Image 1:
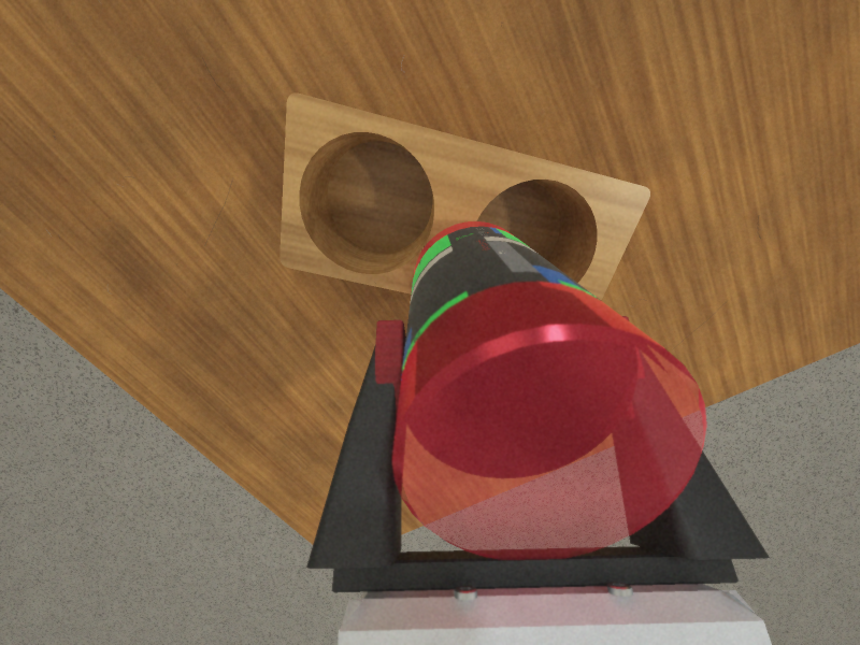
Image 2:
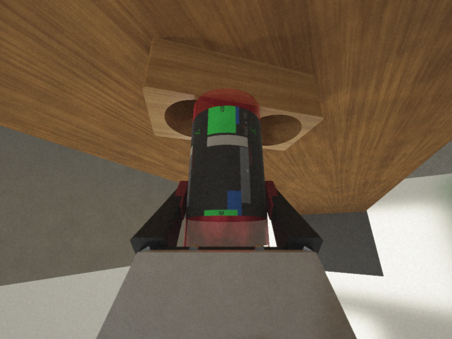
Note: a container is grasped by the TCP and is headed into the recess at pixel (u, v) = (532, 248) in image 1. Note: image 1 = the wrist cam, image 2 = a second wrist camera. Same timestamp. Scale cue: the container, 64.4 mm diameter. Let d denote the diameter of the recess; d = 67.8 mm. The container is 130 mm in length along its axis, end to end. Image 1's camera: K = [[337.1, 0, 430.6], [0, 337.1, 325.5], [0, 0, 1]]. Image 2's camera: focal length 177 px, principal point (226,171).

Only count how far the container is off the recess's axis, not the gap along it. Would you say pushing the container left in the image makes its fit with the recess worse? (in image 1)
Yes
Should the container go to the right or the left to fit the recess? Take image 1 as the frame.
It should go to the right.
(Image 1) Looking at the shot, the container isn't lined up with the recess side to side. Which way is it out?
Left
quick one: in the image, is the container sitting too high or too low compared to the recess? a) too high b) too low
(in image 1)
b
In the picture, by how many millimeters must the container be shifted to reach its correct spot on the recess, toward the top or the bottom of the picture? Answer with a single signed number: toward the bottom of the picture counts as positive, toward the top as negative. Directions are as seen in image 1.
-18 mm
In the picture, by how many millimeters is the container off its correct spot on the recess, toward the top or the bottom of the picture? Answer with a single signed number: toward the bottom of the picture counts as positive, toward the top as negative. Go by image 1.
+18 mm
